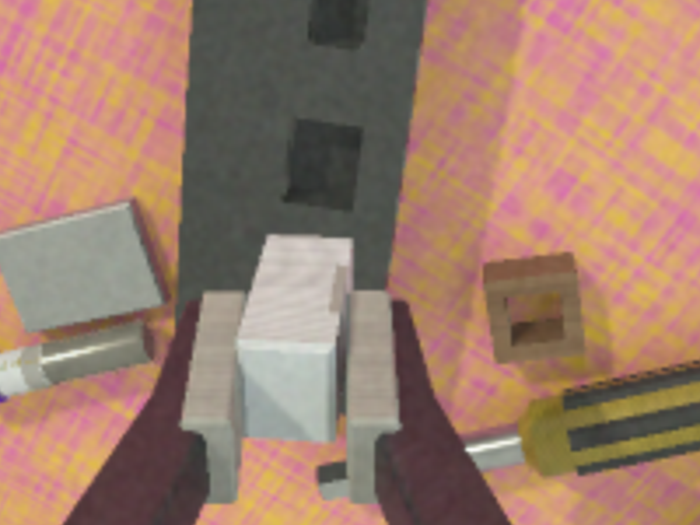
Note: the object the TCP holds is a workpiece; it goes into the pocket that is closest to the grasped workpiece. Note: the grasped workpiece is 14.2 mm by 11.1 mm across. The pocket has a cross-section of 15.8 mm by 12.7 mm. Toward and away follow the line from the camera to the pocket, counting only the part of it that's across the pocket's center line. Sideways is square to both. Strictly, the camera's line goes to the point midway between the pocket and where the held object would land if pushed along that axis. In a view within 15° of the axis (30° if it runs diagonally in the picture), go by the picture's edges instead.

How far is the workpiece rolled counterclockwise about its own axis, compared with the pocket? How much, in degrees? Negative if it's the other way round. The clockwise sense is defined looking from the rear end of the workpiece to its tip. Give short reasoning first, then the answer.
Across its tip, its midline runs from (276, 278) to (346, 282)
Matched to the pocket, that would run from (276, 275) to (346, 284)
So it's rolled about 6° counterclockwise
Answer: 6
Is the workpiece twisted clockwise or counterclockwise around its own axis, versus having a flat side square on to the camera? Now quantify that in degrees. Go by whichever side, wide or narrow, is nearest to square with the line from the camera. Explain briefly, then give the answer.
Across its tip, its midline runs from (276, 278) to (346, 282)
Square to the camera, that would run from (276, 272) to (345, 287)
So it's rolled about 11° counterclockwise
Answer: counterclockwise, 11°
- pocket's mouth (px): (321, 165)
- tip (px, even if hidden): (311, 280)
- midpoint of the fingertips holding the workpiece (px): (297, 330)
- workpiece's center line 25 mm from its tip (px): (287, 389)
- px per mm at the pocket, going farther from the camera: 5.4
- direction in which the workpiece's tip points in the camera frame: [0.09, -0.57, 0.82]
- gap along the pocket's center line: 44.0 mm
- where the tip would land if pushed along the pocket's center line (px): (349, 171)
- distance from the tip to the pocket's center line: 5.0 mm
